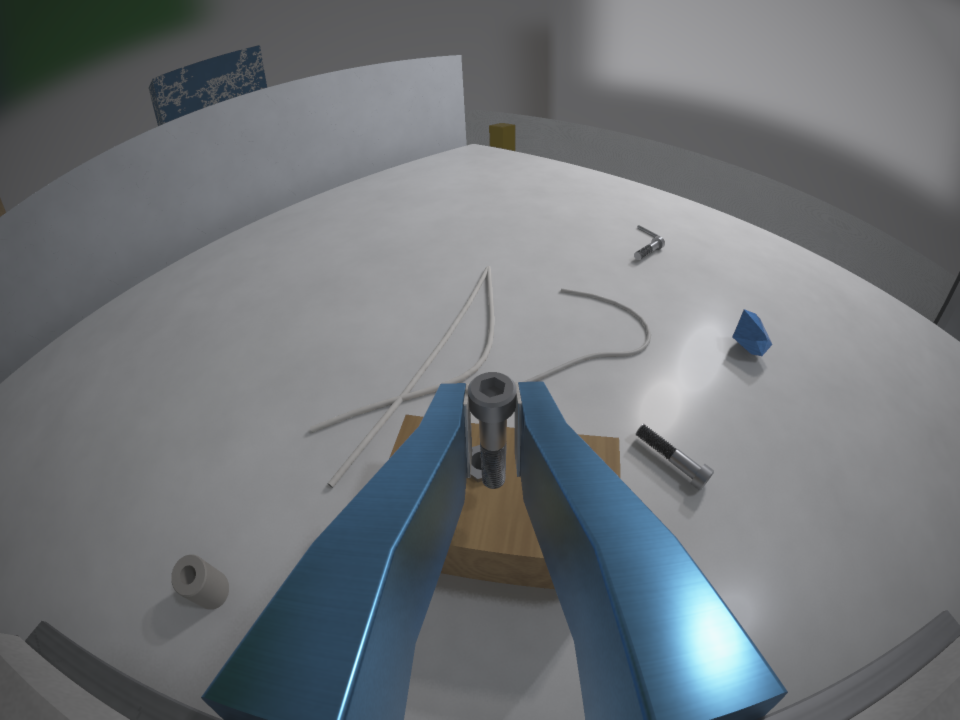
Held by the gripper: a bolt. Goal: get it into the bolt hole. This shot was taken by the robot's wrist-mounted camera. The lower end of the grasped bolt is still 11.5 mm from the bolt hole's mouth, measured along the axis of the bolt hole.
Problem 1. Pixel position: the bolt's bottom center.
(493, 479)
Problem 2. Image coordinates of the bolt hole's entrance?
(481, 460)
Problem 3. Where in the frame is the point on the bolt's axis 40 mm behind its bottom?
(492, 402)
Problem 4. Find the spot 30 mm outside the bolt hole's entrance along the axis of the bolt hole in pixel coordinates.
(478, 410)
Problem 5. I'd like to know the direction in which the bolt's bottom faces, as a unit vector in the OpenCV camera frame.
[0.05, 0.74, 0.68]
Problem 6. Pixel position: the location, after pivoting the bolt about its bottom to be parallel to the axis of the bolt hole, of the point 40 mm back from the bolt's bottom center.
(492, 402)
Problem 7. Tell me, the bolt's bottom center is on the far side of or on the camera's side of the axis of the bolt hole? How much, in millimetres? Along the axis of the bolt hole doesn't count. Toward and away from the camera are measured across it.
Camera's side, 15 mm
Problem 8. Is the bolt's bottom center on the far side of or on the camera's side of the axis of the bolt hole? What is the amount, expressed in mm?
Camera's side, 15 mm
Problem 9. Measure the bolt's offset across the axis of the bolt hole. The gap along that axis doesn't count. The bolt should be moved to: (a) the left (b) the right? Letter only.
a
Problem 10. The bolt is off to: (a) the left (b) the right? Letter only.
b
